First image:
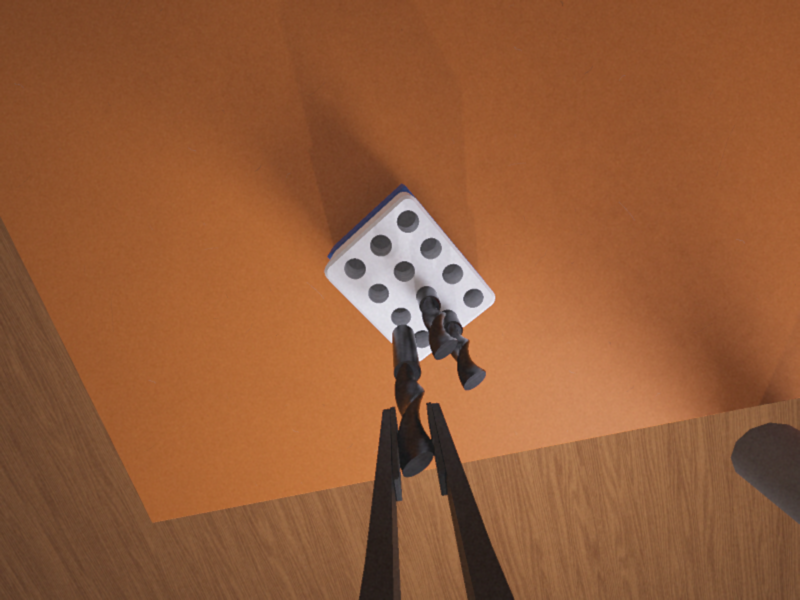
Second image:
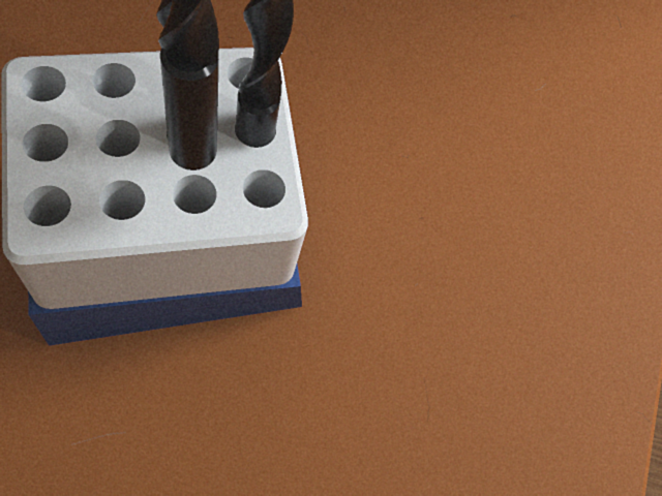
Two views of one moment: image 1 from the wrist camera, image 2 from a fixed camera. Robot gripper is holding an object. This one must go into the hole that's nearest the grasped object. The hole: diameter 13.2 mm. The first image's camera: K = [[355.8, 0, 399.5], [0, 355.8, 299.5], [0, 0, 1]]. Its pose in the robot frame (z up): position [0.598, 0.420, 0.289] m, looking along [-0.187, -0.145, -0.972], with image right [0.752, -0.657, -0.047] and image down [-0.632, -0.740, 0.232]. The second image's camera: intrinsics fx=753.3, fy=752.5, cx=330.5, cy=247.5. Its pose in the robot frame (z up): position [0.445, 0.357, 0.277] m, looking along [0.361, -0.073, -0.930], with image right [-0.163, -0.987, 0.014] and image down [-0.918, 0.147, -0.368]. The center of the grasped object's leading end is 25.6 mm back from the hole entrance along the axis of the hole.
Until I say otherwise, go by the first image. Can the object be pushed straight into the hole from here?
Yes. It's lined up and straight, so guide it straight in.
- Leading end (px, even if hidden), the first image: (403, 333)
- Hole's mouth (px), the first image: (401, 317)
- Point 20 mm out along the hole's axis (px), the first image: (402, 329)
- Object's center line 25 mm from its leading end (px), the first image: (405, 354)
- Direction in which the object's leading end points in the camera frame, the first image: [-0.04, -0.33, 0.94]
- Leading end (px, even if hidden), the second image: (193, 151)
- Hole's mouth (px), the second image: (194, 194)
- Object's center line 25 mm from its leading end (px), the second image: (191, 100)
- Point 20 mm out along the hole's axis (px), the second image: (193, 161)
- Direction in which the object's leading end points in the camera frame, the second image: [-0.15, 0.38, 0.91]
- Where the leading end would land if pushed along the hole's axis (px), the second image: (194, 194)
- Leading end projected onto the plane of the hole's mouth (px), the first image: (400, 316)
